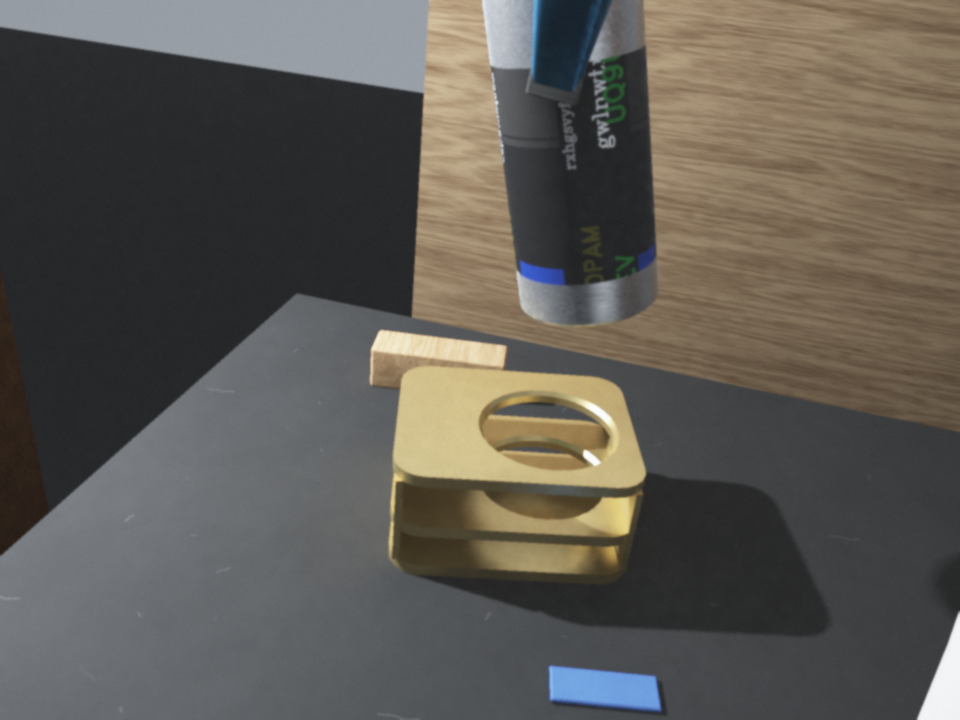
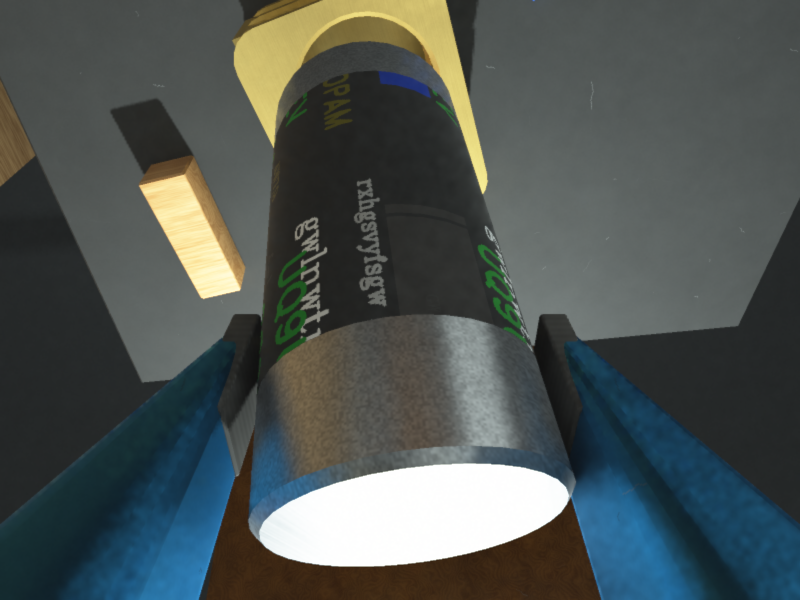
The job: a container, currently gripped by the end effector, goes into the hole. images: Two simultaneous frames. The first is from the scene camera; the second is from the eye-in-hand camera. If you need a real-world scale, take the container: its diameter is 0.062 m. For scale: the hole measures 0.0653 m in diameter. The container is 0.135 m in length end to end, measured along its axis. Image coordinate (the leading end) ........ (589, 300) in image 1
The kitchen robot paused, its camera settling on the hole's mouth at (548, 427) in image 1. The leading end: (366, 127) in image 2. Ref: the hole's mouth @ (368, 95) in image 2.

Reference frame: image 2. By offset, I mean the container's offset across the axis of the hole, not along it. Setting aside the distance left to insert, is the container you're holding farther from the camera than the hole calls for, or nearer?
Nearer
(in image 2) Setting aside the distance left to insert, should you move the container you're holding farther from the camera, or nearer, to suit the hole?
Farther
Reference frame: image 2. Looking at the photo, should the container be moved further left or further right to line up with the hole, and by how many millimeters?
Further right, 3.3 mm
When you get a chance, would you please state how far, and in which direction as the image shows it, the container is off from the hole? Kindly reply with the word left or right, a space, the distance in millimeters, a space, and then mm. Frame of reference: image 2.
left 3.3 mm
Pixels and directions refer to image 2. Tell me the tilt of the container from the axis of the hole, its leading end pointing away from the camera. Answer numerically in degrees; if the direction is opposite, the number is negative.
-13
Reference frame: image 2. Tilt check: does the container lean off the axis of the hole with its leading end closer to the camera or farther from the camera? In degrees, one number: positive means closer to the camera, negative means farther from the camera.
13
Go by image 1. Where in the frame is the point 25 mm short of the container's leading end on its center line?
(584, 248)
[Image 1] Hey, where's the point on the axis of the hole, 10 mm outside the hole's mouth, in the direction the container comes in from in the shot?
(551, 410)
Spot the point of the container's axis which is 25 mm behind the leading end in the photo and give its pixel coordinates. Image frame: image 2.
(371, 171)
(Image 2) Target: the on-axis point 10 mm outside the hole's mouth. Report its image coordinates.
(369, 101)
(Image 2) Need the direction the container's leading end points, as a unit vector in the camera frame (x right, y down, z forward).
[-0.11, -0.77, 0.63]
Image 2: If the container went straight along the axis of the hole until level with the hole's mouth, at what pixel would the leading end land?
(357, 75)
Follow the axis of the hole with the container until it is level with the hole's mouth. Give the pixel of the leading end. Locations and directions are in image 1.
(568, 426)
